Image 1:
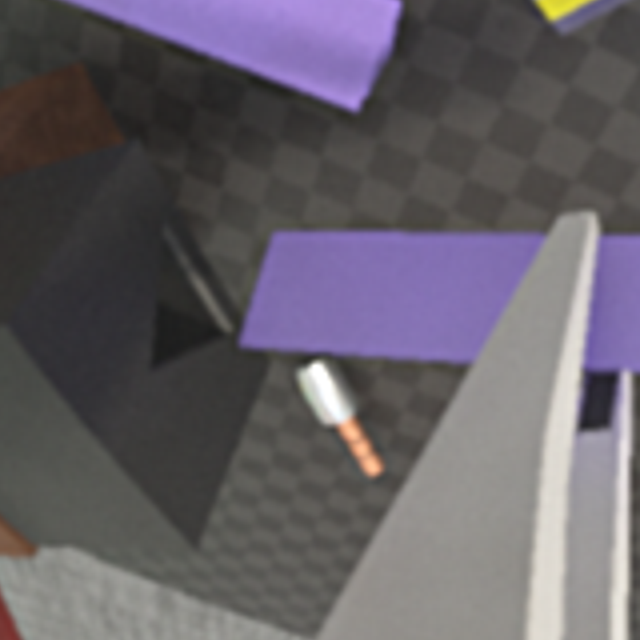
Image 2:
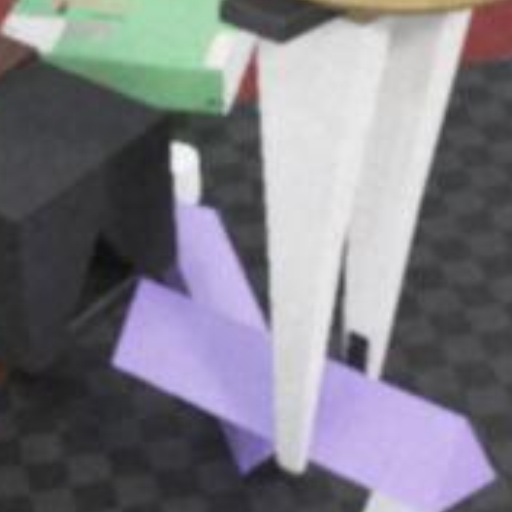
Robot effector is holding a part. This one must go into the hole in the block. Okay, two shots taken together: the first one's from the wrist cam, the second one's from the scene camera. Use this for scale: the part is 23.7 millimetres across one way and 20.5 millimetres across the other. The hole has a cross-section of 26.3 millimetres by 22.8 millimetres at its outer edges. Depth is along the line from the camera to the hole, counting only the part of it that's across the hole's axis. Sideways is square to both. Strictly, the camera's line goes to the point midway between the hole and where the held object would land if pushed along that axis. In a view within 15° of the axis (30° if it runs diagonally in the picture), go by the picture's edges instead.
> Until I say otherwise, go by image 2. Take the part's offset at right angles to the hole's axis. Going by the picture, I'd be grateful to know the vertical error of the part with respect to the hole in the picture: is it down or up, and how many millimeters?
Down, 6 mm

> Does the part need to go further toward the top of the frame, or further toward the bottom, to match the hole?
Further toward the top

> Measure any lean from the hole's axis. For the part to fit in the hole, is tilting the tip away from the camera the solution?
No

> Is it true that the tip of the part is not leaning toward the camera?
Yes

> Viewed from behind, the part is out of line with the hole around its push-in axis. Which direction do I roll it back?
Counterclockwise

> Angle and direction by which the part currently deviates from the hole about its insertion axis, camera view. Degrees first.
9.3° clockwise

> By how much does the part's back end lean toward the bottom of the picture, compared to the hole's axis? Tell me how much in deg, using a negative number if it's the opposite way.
-1.3

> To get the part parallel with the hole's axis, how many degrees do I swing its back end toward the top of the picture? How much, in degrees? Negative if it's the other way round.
-1.3

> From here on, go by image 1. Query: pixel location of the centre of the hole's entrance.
(184, 309)

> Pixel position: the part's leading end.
(274, 303)

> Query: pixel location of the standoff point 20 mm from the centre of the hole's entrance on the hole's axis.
(265, 298)

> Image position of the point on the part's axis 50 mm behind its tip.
(514, 314)

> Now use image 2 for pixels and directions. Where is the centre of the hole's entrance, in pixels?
(103, 278)

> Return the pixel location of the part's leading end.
(143, 324)

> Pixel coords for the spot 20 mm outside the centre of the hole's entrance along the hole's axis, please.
(161, 306)

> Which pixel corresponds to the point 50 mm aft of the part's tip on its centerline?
(285, 389)

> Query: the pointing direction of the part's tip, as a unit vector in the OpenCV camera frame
[-0.66, -0.22, 0.72]

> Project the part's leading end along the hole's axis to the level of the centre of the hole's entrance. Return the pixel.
(92, 299)

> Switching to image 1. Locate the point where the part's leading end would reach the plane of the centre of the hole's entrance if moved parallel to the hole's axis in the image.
(203, 313)

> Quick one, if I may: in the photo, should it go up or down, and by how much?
Up, 1 mm

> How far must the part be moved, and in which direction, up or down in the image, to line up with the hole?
1 mm up
